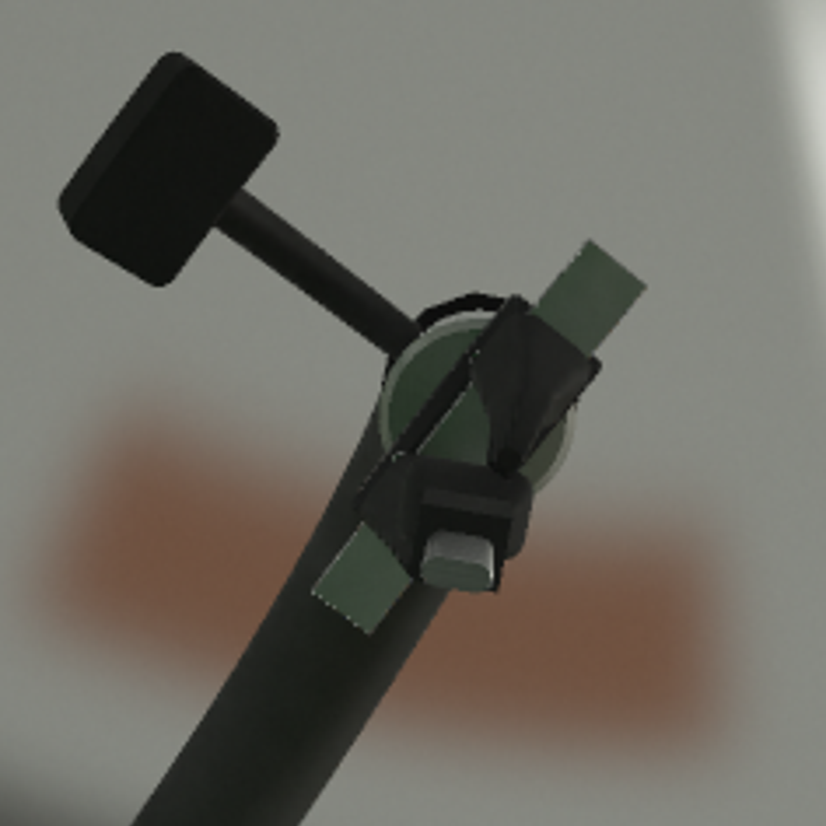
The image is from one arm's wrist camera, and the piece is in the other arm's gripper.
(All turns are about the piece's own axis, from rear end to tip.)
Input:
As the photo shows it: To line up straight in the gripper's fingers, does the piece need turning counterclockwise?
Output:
No
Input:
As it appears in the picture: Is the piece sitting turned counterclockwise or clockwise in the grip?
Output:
Counterclockwise
